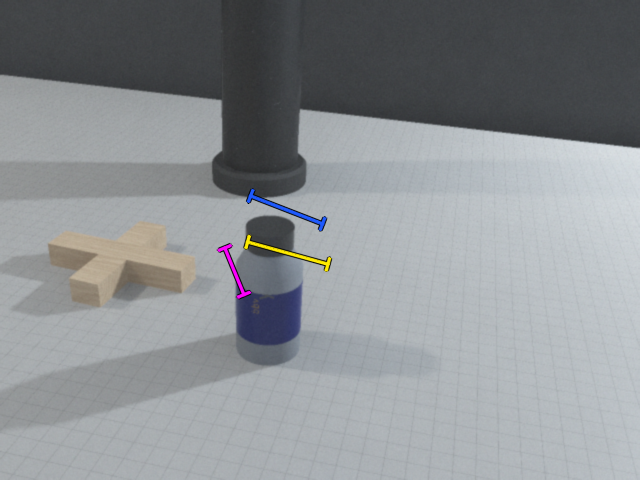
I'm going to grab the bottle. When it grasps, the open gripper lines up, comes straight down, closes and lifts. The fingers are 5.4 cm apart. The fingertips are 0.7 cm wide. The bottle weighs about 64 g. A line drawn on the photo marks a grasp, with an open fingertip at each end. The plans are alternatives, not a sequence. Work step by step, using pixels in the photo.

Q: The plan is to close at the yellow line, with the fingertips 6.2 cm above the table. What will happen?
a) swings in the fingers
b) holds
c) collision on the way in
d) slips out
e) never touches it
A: Open fingertips: (247, 241) and (327, 264)
Way in: clear.
The fingers overlap it by 2.2 cm from their tips.
They meet a corner or a slope.
That's too steep for friction to hold.
Answer: d

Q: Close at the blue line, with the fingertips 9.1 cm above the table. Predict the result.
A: Open fingertips: (250, 195) and (322, 223)
Way in: clear.
Between the pads: nothing. They close 0.7 cm short of it.
Answer: The fingers miss it, and close on air.
